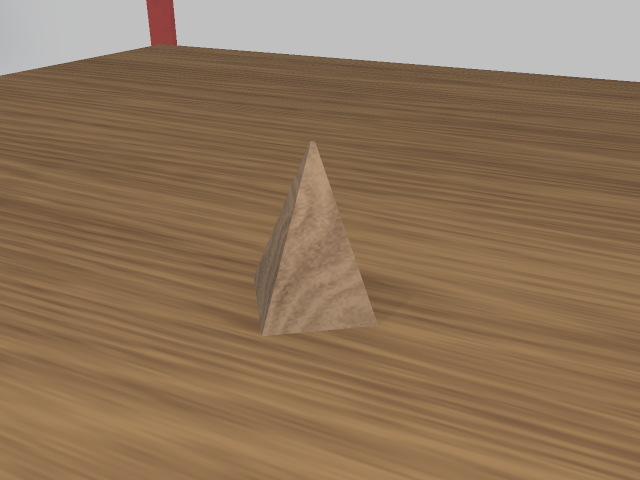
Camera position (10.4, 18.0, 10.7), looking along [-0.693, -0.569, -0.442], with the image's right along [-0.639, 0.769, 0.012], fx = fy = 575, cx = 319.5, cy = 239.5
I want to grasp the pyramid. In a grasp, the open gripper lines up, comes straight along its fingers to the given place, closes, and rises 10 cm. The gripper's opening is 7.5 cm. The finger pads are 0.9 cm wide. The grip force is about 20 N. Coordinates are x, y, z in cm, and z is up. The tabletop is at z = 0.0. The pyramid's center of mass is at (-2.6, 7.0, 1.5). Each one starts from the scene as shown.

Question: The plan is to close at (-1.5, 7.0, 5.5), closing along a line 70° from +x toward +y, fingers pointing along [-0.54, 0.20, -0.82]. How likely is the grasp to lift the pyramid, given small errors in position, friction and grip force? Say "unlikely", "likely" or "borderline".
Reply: unlikely

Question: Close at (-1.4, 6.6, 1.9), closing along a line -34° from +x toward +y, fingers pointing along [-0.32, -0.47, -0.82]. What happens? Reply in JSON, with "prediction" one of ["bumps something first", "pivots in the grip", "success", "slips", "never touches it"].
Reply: {"prediction": "success"}

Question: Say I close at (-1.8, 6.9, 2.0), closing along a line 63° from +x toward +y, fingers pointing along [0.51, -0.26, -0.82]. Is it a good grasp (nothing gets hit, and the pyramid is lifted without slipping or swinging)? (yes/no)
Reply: yes

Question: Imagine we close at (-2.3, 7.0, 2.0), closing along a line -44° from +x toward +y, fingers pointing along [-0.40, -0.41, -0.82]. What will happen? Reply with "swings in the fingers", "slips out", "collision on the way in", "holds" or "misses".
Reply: holds

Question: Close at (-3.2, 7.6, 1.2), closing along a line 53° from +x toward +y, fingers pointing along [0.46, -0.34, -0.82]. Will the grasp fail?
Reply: No.

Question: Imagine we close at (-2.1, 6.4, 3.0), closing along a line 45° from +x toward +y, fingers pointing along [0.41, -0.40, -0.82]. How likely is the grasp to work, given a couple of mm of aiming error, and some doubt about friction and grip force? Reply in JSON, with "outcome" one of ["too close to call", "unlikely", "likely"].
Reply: {"outcome": "likely"}

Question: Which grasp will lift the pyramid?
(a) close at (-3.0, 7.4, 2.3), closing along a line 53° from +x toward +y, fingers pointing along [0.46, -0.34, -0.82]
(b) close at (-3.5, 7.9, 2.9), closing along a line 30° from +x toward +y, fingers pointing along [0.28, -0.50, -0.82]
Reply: (a)
